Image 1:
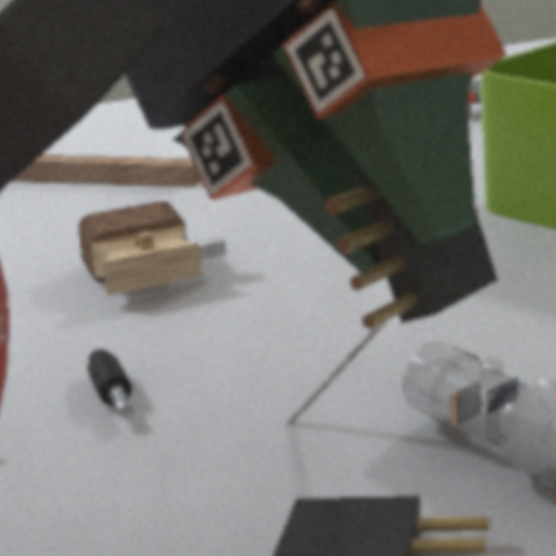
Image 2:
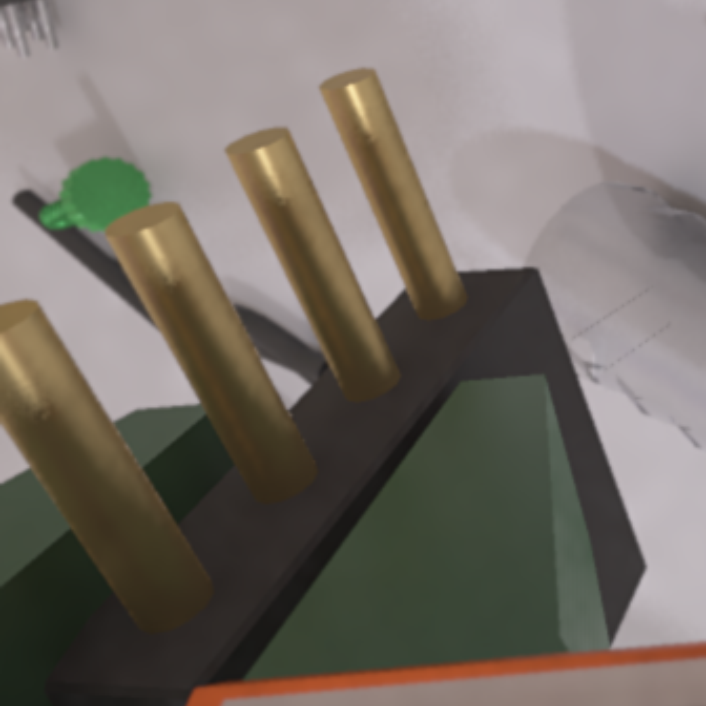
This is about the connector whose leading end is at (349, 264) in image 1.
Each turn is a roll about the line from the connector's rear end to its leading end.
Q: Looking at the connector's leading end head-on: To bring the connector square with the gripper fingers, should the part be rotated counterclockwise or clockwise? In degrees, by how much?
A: Counterclockwise, 14°
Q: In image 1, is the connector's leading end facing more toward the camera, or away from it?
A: Toward
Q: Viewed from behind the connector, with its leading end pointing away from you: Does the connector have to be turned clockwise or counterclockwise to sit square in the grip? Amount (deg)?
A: Clockwise, 14°
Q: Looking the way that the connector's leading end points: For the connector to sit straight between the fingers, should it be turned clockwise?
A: Yes
